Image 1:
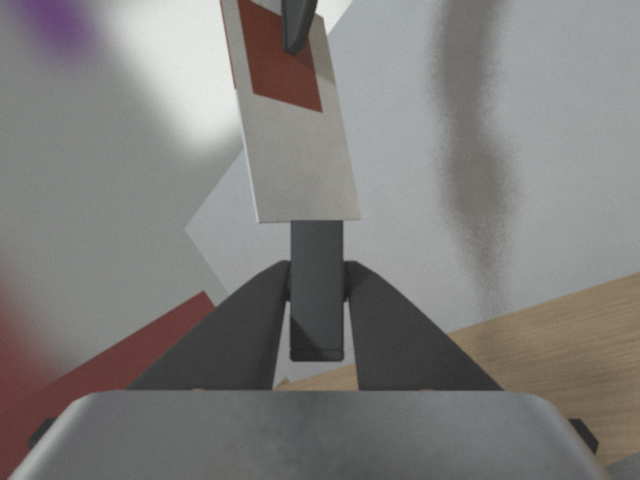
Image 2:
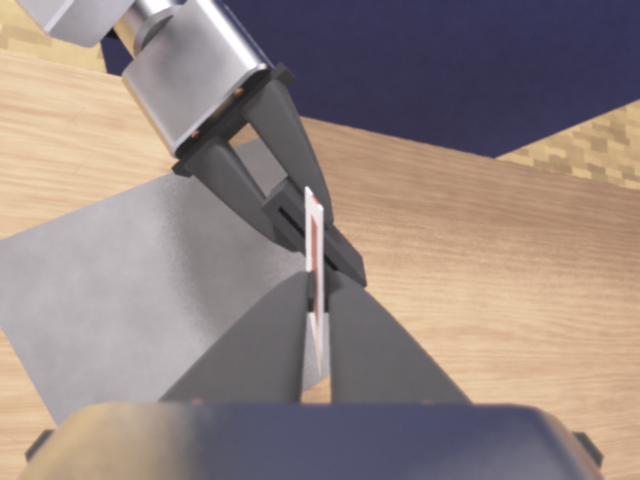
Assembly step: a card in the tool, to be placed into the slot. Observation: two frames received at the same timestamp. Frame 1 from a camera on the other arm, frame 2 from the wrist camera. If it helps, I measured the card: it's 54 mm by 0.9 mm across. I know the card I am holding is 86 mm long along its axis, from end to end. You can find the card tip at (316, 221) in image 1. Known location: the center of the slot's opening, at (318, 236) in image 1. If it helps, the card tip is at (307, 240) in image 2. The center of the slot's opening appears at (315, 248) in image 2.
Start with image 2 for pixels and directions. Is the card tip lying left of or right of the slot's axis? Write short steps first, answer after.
Leading end at (307, 240), slot at (315, 248)
Gap along the axis ≈ 4.2 mm
Pushed straight in, it lands at (307, 238)
Its miss has a component of 9.6 px left
Scale that way ≈ 1.95 px/mm
Offset = 9.6 / 1.95 = 4.9 mm
Answer: Left
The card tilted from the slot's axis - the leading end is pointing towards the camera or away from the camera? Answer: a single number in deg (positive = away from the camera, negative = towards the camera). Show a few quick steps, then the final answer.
If it were straight, the card would be seen about 21° from end-on
It's seen about 12° from end-on
Its rear end leans 21 - 12 = 9° towards the camera, so its leading end points away from the camera
Answer: +9
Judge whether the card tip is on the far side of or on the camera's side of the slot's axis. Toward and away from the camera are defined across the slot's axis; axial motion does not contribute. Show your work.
Image 2: leading end at (307, 240), slot at (315, 248)
Image 1: leading end at (316, 221), slot at (318, 236)
Let g be the gap along the axis, d the offset away from image 2's camera, and s the offset to the right in image 2
s ≈ -4.9 mm
In image 2 it looks -3.3 mm out along the axis: 0.37 g + 0.93 d + 0.03 s = -3.3
In image 1 it looks 5.1 mm out along the axis: 0.99 g - 0.09 d - 0.1 s = 5.1
Solving: g = 4.2 mm, d = -5.1 mm
Answer: Camera's side
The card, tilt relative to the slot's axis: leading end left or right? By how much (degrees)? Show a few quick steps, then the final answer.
Leading end at (307, 240)
50 mm back along its center line: (313, 267)
If it were straight, that would be at (300, 285)
The difference has a component of 11.3 px right
At about 2.59 px/mm, that's 11.3 / 2.59 = 4.4 mm
Its rear end leans asin(4.4 / 50) = 5° that way, so its leading end points left
Answer: 5° left
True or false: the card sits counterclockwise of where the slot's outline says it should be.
False.
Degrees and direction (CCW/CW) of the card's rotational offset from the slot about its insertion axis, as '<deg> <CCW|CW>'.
41 CW
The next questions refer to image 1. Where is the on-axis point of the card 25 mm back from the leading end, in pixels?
(304, 152)
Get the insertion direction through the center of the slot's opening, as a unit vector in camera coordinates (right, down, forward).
[0.00, 0.99, -0.13]
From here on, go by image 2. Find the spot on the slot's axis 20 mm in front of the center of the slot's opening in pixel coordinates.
(314, 263)
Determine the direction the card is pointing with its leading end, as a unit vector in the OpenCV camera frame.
[-0.08, -0.20, 0.98]
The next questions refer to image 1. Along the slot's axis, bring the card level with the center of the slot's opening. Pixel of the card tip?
(316, 233)
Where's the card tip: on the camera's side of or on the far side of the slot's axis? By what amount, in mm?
7.0 mm to the camera's side
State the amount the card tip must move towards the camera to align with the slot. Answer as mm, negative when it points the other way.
-7.0
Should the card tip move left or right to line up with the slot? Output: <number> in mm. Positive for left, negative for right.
-0.5
